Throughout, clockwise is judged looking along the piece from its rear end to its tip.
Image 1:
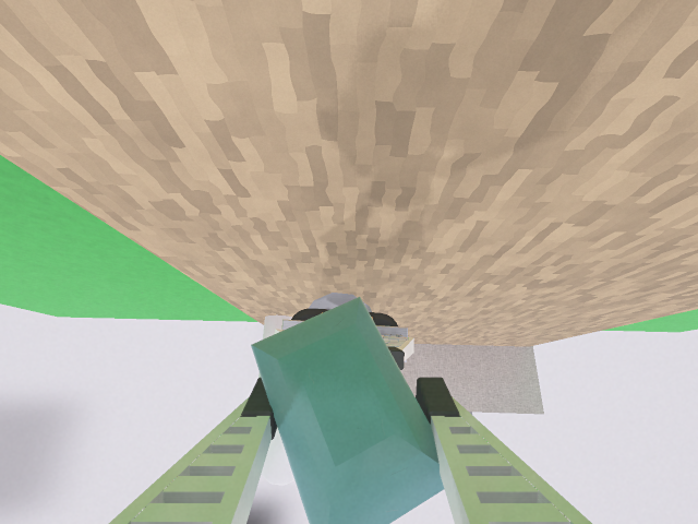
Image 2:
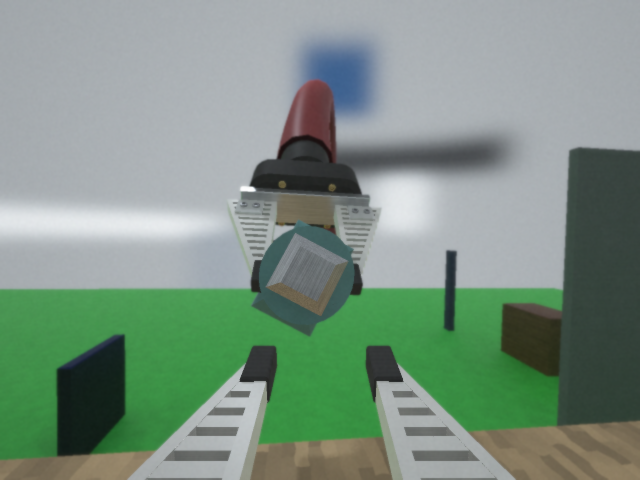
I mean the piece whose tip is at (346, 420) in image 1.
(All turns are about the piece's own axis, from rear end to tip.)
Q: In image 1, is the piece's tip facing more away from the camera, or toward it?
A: Away
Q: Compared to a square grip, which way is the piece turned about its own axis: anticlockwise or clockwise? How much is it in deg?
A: Anticlockwise, 26°
